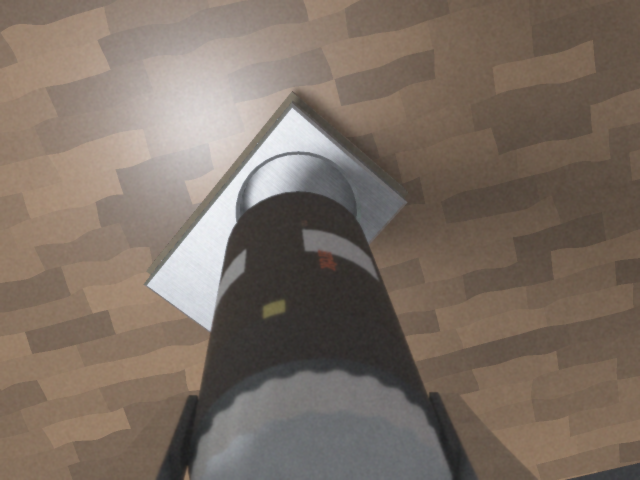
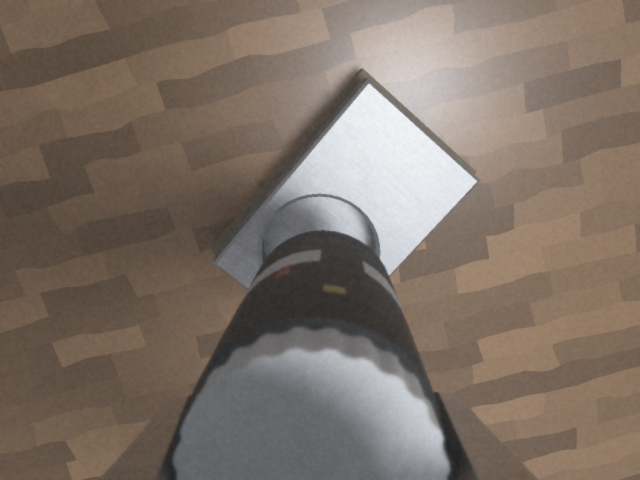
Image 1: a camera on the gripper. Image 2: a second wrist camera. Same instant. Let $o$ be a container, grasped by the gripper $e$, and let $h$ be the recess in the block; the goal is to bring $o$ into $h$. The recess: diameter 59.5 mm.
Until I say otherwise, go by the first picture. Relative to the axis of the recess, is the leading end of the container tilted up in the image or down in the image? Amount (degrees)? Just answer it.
up, 6 degrees

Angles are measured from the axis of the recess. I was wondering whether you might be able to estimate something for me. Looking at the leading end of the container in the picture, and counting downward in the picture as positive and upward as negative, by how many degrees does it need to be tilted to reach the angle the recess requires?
+6°

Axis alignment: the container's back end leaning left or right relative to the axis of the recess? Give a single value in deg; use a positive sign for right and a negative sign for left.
3

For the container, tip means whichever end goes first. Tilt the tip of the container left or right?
Right

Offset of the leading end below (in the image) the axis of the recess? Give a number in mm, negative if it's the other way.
2.0

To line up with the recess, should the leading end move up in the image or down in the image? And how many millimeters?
up, 2.0 mm
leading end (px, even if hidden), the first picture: x=297, y=257
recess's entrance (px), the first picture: x=298, y=214
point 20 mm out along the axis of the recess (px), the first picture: x=298, y=224
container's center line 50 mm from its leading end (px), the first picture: x=303, y=322
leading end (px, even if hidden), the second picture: x=322, y=297
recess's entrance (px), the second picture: x=319, y=253
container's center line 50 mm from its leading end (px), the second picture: x=319, y=341
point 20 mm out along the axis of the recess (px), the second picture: x=320, y=267
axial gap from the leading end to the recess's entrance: 62.8 mm
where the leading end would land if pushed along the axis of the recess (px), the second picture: x=319, y=250
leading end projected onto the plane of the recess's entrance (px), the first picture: x=298, y=218

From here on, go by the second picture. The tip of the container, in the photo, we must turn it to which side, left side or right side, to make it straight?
left

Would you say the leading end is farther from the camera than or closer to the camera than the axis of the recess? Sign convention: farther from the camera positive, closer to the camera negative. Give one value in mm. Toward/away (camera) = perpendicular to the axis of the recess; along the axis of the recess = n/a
-2.0

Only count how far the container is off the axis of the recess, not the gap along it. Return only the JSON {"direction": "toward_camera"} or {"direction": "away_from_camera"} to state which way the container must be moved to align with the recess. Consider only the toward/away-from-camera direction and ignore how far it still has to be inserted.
{"direction": "away_from_camera"}
